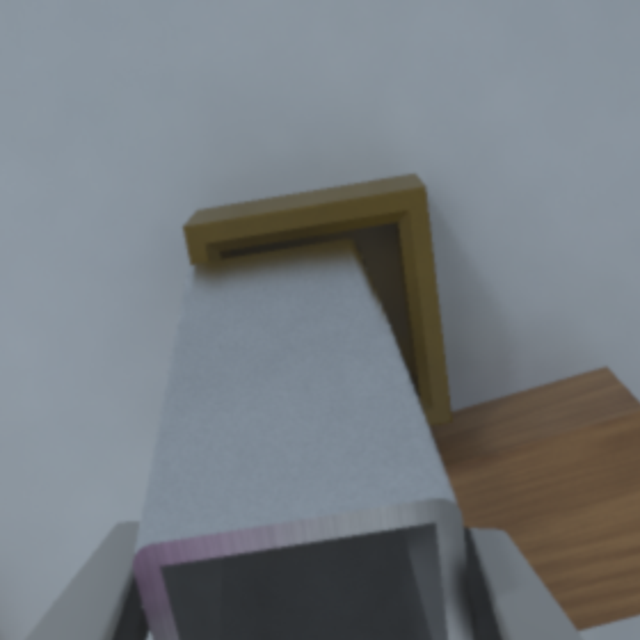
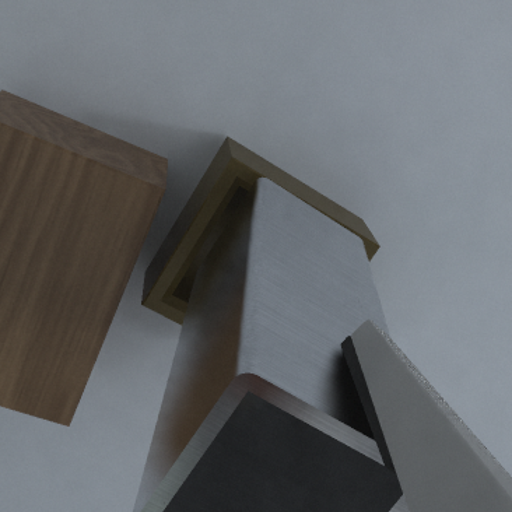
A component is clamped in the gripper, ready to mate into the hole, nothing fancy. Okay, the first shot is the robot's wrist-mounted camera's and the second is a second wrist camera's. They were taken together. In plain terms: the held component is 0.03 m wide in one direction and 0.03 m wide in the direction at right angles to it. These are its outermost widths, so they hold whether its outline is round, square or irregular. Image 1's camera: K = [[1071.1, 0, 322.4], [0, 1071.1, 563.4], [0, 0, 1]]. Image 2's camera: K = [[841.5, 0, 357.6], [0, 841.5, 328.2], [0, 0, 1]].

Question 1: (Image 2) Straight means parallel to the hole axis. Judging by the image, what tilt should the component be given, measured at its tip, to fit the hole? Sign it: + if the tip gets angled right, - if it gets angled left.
-5.6°
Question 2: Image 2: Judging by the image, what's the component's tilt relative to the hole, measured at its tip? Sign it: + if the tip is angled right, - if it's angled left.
5.6°
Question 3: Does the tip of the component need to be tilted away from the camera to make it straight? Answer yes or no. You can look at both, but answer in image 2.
no
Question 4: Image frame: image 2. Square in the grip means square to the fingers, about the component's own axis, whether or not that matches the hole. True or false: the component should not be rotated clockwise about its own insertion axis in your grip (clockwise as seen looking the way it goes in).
False
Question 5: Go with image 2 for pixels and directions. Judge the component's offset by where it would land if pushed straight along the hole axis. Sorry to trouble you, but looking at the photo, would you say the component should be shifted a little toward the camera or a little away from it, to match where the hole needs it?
away
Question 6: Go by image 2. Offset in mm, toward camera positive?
4 mm
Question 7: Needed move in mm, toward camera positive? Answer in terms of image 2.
-4 mm
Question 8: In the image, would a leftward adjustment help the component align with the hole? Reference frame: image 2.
Yes
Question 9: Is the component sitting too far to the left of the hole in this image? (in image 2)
No
